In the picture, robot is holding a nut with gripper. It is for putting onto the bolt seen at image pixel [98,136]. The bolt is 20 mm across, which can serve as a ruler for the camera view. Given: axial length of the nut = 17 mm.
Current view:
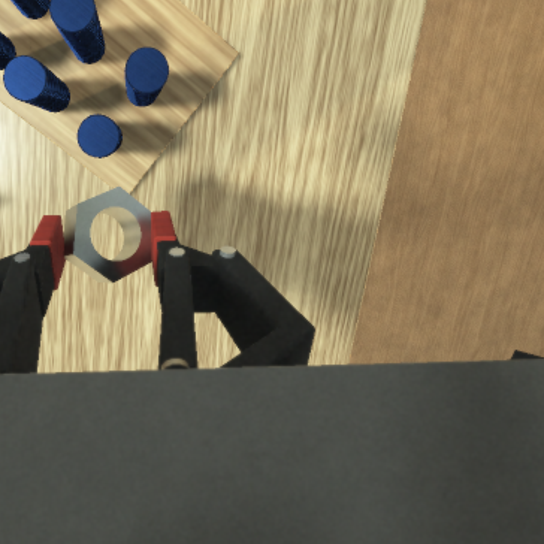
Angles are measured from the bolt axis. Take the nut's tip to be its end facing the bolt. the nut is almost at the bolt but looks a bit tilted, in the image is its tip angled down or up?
its tip is angled down.

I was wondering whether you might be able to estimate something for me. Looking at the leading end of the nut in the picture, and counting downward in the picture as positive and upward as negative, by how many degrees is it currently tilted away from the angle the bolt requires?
+18°

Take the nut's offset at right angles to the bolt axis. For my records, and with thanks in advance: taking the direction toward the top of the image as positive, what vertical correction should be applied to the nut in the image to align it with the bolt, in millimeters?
+41.5 mm

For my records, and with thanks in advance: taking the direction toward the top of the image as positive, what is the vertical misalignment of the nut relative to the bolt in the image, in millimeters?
-41.5 mm

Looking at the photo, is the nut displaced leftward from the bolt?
No

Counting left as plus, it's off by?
-2.4 mm

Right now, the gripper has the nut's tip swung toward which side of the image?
Left
